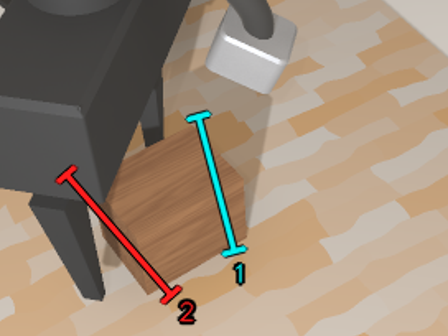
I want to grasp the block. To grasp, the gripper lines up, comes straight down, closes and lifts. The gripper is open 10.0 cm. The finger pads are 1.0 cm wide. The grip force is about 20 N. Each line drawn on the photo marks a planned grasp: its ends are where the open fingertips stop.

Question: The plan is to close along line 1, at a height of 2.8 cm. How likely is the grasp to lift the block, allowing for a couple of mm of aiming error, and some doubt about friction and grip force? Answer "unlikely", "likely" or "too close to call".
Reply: unlikely
